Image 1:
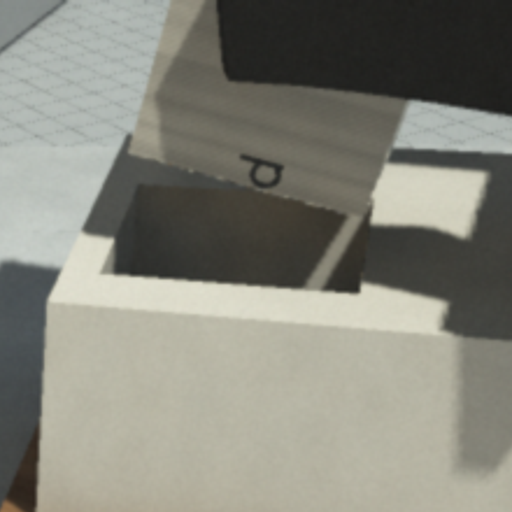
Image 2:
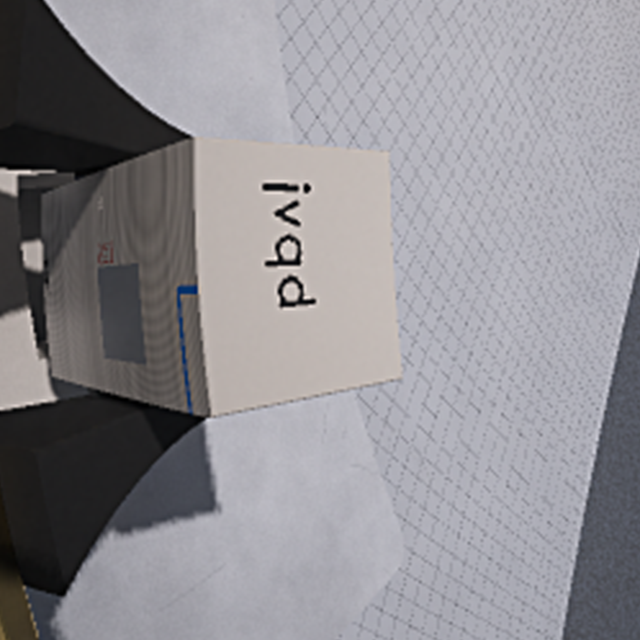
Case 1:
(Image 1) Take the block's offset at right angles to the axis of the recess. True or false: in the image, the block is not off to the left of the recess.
True
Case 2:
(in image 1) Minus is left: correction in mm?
-2.1 mm
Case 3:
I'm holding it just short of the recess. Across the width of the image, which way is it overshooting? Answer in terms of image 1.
To the right.
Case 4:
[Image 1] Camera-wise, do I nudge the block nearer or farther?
nearer
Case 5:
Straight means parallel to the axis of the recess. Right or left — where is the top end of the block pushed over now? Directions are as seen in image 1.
It is pushed over to the right.
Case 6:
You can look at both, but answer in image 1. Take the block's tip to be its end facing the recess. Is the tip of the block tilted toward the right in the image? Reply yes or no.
no
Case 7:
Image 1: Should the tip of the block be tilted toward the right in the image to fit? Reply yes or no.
yes
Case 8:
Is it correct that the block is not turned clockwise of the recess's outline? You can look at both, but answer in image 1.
No
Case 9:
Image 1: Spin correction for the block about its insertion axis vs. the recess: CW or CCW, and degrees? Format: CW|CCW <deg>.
CCW 5
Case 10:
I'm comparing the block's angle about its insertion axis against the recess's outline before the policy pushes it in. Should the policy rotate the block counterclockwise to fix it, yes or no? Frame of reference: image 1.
Yes.
